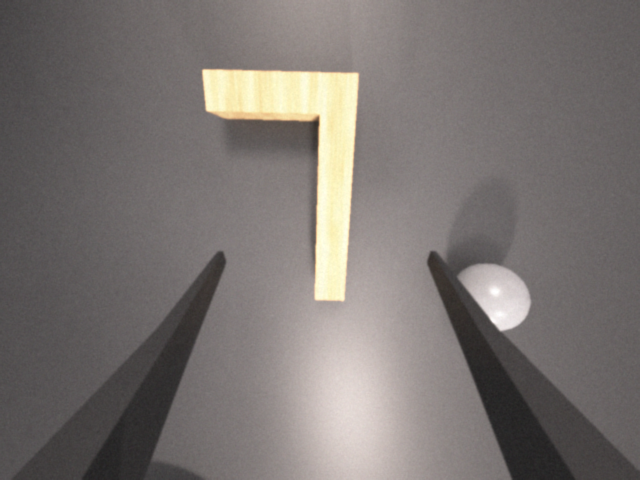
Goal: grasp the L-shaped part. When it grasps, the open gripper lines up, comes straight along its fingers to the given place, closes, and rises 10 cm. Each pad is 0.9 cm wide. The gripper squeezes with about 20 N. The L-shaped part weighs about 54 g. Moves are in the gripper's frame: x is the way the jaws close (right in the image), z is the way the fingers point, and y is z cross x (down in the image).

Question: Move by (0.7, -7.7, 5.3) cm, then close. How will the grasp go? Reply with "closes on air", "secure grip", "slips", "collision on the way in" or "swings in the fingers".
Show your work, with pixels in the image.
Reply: Open fingertips: (233, 63) and (447, 60)
Their height above the table: 3.2 cm
Way in: clear.
Between the pads: nothing. They close 0.6 cm short of it.
Answer: closes on air

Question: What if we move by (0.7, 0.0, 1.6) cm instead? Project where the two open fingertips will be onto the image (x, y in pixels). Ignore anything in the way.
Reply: (245, 237) and (431, 237)

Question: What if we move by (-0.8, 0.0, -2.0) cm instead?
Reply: (191, 286) and (424, 287)

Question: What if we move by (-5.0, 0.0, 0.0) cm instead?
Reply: (127, 256) and (327, 256)
